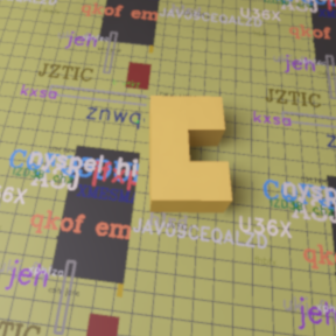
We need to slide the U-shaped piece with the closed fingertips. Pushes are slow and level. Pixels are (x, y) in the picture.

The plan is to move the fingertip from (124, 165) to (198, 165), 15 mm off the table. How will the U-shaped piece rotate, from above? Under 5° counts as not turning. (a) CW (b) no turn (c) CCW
c

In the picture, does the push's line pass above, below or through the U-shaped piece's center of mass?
Below it

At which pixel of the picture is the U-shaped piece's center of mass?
(183, 153)

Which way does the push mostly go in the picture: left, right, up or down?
right
